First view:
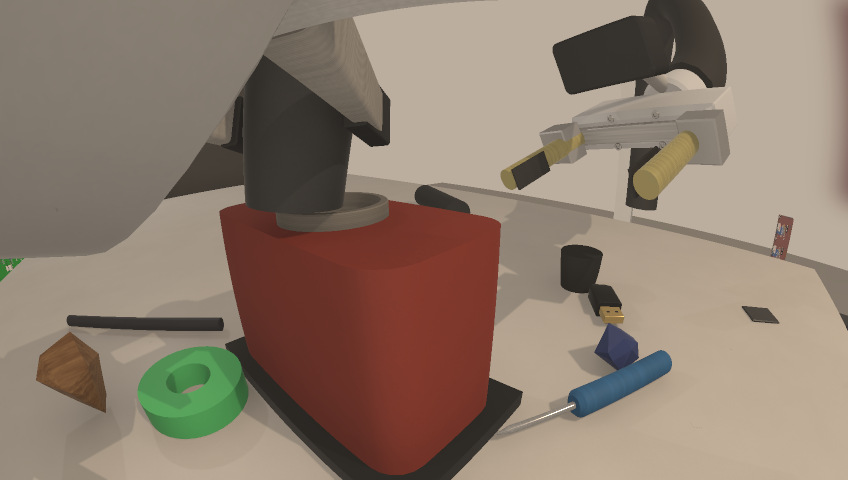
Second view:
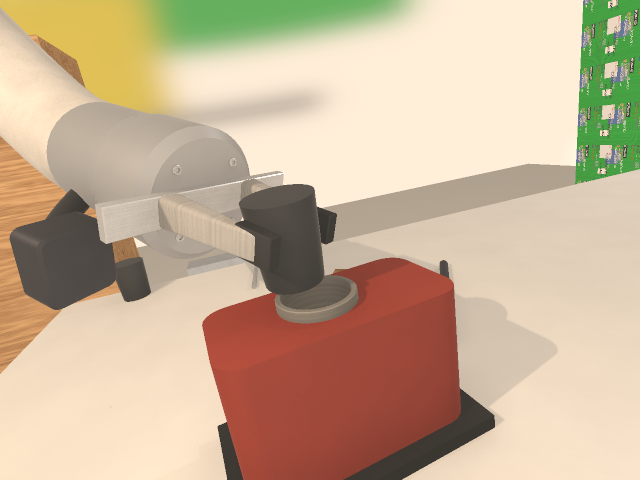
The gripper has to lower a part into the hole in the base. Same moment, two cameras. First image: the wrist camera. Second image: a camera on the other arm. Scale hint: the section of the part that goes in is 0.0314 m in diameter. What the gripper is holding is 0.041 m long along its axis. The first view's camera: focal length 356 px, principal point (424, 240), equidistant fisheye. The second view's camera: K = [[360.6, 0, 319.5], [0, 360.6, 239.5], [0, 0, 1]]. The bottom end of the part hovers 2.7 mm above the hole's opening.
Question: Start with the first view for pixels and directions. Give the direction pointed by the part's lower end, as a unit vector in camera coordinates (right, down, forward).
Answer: [-0.09, 0.96, 0.25]

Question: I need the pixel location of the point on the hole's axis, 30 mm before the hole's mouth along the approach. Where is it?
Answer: (326, 108)

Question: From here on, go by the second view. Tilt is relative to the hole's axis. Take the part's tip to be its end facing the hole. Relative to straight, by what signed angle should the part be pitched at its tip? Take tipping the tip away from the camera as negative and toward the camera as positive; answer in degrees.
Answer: +6.6°

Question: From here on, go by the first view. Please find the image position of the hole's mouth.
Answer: (331, 201)

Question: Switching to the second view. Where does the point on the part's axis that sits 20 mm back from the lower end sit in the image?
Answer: (286, 240)

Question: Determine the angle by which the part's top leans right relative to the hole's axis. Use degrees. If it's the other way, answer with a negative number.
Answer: -1.1

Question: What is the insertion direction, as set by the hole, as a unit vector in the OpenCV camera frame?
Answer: [0.16, 0.95, 0.28]

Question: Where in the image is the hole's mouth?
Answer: (315, 291)

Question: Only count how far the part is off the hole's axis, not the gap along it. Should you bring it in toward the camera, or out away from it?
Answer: In toward the camera

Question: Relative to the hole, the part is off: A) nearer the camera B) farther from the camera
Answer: B

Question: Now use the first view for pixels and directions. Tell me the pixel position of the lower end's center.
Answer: (294, 203)

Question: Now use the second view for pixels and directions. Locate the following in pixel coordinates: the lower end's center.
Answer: (295, 278)

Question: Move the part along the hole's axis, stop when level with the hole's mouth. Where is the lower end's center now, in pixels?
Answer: (295, 283)

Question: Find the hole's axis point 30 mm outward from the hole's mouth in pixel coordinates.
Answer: (304, 227)

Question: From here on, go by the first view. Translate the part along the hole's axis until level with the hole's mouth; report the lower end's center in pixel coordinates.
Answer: (295, 212)

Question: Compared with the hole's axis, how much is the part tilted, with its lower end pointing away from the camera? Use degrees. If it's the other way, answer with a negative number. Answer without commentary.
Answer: -0.5

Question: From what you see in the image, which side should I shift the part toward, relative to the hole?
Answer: The right

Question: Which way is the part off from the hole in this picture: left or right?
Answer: left
